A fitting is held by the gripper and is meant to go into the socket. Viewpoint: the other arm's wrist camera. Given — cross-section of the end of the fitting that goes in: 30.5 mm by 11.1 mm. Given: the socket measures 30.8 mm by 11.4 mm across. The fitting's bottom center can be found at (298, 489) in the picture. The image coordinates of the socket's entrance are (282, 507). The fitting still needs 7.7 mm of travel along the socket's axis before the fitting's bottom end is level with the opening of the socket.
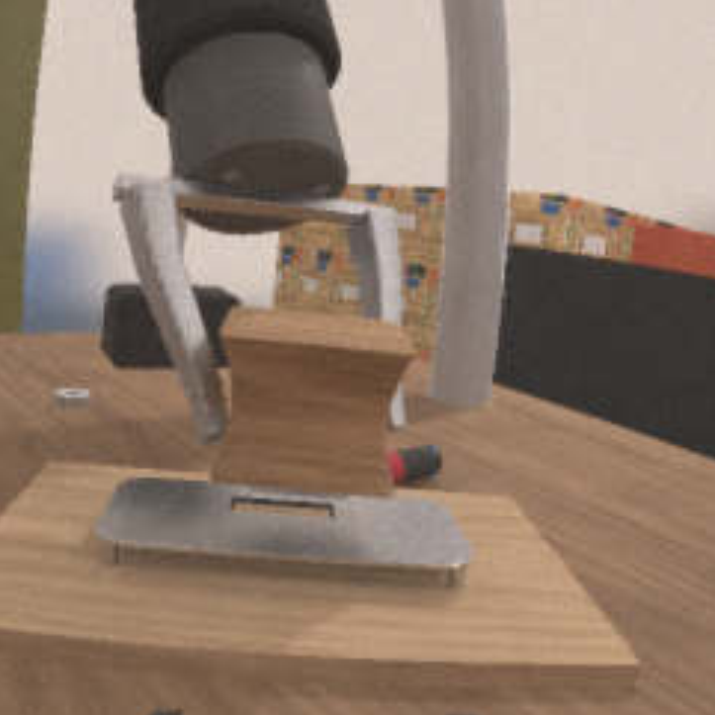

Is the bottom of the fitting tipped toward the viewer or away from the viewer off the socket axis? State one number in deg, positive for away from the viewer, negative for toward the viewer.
3.7

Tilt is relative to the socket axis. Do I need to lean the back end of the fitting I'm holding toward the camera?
No.

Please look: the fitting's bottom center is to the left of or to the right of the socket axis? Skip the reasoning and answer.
Right

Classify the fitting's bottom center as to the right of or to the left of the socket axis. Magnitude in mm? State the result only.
4.5 mm right

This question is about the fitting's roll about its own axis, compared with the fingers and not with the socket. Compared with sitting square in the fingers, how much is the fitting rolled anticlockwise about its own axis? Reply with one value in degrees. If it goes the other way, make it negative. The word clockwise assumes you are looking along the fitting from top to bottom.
-29.1

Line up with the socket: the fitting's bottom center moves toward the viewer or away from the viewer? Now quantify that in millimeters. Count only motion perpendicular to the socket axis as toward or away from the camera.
Can't tell exactly from this view: somewhere between 1.0 mm away and 13.0 mm away. I'd look again from closer, or from another side.
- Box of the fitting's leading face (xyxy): [251, 478, 346, 500]
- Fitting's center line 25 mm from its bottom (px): (307, 412)
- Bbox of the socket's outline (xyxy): [233, 497, 331, 517]
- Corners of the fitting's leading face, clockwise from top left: (252, 478), (344, 486), (346, 500), (251, 491)
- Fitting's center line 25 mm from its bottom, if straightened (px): (306, 410)
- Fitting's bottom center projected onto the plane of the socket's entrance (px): (296, 512)
